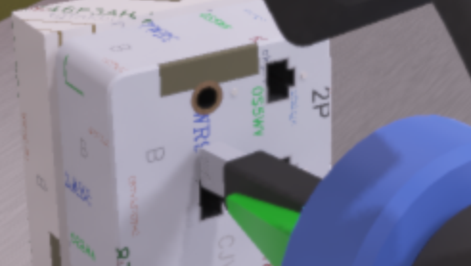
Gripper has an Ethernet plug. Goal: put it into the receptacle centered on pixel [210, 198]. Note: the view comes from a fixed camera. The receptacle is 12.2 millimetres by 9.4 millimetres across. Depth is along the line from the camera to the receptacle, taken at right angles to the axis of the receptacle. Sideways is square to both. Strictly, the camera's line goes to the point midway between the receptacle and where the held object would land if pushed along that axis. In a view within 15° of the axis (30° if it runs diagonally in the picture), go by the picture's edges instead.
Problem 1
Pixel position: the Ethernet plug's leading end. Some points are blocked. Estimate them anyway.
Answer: [209, 163]

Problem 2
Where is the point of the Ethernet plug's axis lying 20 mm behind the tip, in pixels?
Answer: [254, 185]

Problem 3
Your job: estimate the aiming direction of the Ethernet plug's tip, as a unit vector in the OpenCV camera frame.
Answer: [-0.73, -0.26, 0.64]

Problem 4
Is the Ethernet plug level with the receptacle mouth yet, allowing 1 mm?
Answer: yes

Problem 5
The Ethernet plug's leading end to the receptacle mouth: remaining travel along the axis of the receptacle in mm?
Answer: 1 mm

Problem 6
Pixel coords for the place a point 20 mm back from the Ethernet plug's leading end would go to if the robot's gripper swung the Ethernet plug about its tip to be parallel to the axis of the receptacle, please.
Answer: [246, 188]

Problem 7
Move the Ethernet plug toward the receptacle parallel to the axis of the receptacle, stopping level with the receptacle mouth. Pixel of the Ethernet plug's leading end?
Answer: [208, 162]

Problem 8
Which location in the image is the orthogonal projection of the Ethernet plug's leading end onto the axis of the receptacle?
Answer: [212, 199]

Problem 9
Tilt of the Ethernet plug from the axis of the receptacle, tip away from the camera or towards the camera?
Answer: towards

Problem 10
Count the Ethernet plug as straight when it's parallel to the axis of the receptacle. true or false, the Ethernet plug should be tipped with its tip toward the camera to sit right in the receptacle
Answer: false

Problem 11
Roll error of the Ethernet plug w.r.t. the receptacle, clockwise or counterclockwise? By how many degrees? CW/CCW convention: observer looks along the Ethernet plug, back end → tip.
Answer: 0 degrees

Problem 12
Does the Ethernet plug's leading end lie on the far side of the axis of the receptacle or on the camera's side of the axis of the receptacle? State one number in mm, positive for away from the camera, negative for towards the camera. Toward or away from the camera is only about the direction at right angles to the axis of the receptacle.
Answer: -8

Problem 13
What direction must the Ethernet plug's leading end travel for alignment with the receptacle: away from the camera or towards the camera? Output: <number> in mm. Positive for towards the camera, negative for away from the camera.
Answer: -8

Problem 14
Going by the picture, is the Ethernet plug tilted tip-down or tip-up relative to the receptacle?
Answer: tip-down

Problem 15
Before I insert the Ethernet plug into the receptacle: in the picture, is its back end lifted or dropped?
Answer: Lifted
